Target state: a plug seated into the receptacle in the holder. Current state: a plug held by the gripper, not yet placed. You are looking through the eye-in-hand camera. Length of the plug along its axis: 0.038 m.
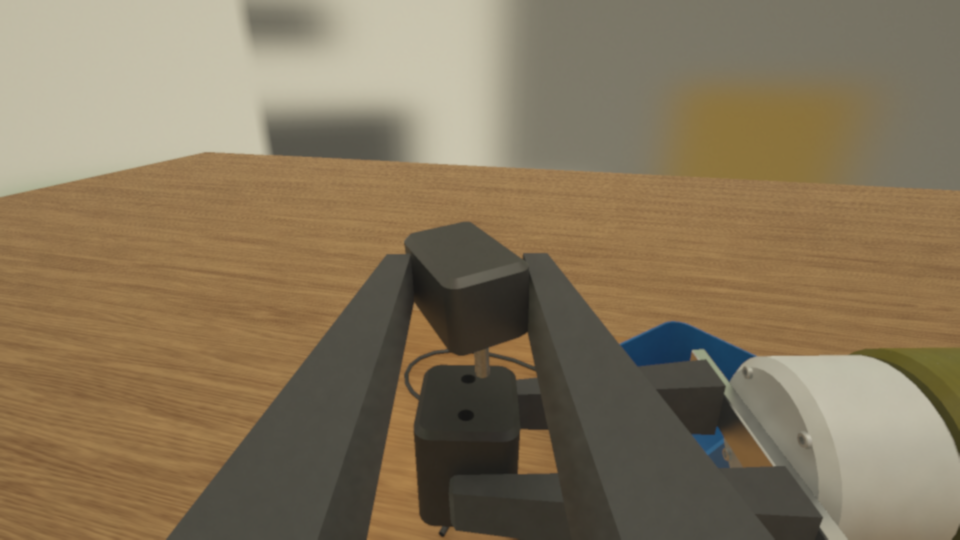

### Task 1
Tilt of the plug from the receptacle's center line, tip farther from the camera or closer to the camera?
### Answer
Farther
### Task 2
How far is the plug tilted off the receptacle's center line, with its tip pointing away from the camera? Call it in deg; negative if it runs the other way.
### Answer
3
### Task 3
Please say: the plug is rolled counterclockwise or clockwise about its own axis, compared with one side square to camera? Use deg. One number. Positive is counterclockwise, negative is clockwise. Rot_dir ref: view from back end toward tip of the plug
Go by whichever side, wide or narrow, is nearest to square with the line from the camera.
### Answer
22
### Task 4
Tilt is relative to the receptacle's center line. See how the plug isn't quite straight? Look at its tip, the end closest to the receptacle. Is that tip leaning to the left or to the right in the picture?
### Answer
Right
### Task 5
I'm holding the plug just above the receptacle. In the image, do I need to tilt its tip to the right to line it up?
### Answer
No
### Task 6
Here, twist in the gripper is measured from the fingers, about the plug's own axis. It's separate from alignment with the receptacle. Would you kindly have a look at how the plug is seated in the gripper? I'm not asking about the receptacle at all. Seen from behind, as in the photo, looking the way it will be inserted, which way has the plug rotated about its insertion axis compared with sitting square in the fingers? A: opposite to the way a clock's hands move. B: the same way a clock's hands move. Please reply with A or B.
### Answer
A
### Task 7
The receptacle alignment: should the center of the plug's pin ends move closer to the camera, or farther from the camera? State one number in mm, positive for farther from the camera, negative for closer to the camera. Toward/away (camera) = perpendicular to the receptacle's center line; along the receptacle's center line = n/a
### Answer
6
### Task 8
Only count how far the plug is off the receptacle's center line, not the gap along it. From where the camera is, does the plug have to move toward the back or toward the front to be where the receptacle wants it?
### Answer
back
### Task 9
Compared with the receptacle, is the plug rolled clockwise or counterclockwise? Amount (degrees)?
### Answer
Counterclockwise, 27°
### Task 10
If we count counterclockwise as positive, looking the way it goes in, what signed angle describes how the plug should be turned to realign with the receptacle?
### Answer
-27°
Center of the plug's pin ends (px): (469, 357)
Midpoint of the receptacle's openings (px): (467, 396)
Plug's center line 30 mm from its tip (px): (463, 272)
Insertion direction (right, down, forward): [0.00, 0.92, 0.40]
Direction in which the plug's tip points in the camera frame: [0.06, 0.90, 0.44]
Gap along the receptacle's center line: 21 mm
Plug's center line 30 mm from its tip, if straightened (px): (469, 270)
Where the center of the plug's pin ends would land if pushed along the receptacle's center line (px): (469, 408)
